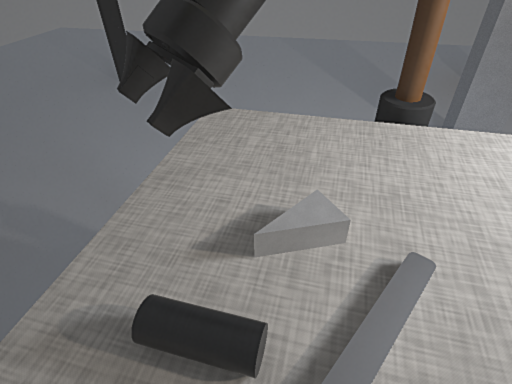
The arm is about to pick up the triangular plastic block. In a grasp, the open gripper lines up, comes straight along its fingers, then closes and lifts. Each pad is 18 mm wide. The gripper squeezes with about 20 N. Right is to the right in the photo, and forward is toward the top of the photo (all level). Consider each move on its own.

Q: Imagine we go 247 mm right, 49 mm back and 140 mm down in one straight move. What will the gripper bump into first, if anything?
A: The triangular plastic block

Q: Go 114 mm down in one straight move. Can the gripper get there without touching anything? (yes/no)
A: yes

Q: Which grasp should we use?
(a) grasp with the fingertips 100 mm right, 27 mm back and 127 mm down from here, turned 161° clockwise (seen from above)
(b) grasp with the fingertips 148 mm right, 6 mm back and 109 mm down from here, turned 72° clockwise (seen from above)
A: (a)

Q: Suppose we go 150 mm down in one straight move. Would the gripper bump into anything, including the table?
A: Yes.

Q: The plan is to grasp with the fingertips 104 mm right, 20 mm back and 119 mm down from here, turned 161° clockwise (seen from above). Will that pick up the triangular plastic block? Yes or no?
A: Yes

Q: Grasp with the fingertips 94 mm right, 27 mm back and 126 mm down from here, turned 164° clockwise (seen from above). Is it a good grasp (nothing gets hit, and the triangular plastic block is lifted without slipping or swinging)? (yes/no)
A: yes
